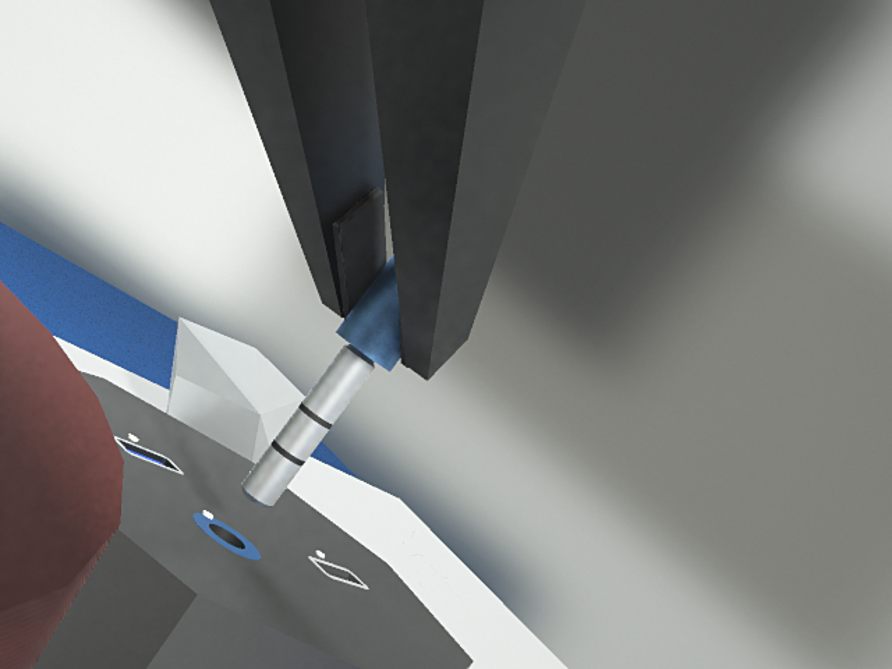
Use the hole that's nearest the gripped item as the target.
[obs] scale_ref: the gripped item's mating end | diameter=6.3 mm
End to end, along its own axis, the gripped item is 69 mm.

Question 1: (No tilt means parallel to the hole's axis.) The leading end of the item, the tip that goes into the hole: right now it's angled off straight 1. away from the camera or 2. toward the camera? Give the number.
1
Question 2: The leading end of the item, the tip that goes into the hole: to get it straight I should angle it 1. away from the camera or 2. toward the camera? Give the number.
2
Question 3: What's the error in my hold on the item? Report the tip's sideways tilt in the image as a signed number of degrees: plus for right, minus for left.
-2°
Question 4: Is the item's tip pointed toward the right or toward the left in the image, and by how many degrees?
Toward the left, 2°
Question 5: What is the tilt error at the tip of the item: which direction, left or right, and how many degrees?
Left, 2°
